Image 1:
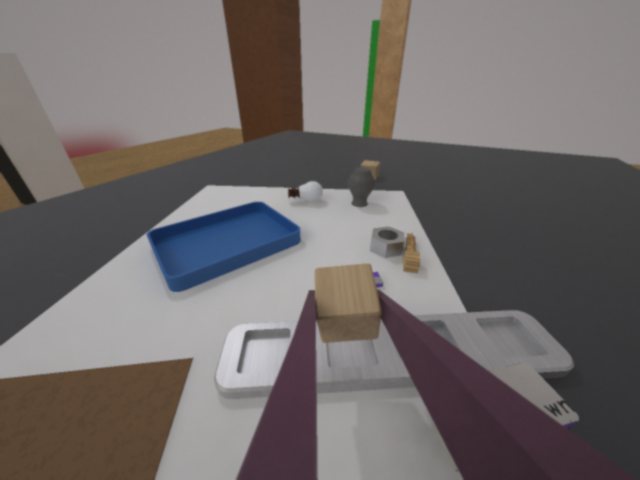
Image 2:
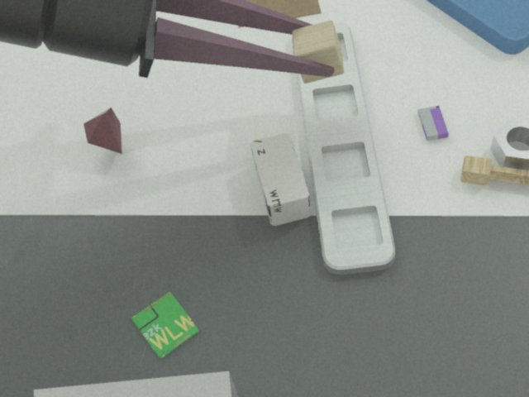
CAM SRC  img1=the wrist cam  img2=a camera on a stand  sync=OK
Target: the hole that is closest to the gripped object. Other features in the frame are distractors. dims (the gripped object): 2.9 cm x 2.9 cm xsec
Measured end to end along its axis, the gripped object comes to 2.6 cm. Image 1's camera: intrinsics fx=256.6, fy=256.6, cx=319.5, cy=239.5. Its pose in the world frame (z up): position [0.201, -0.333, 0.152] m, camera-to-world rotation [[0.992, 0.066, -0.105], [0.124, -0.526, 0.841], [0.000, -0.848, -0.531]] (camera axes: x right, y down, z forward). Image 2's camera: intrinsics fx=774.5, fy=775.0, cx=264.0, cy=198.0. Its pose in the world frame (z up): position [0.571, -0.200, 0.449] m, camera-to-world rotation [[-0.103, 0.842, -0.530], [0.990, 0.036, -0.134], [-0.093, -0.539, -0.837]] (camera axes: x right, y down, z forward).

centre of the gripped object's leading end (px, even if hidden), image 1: [347, 315]
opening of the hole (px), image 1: [349, 344]
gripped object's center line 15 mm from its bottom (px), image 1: [346, 300]
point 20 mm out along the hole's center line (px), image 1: [351, 323]
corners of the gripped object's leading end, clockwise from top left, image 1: [321, 296], [368, 292], [376, 337], [323, 342]
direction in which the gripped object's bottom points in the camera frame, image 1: [0.11, 0.70, 0.71]
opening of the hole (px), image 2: [335, 102]
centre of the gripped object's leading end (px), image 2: [322, 65]
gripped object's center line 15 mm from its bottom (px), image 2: [317, 49]
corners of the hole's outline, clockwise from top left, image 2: [312, 89], [352, 83], [359, 115], [316, 121]
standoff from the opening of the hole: 35.1 mm
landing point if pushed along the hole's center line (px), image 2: [324, 98]
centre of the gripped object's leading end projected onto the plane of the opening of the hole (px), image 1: [343, 355]
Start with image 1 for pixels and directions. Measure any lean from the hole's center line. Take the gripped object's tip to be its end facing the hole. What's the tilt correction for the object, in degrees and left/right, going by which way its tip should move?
4° left
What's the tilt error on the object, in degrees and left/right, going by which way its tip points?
4° right
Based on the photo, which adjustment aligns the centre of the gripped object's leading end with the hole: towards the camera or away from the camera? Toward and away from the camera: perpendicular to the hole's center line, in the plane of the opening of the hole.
away
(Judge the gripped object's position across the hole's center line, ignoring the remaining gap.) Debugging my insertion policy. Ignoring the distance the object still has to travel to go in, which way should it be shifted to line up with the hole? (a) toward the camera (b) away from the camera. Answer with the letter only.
b
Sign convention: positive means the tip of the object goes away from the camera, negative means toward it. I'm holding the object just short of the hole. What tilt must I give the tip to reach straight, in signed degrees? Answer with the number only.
-14
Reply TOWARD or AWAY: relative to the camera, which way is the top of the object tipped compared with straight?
TOWARD
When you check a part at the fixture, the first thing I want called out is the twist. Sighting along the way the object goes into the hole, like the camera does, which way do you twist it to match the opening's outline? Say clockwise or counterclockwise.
counterclockwise
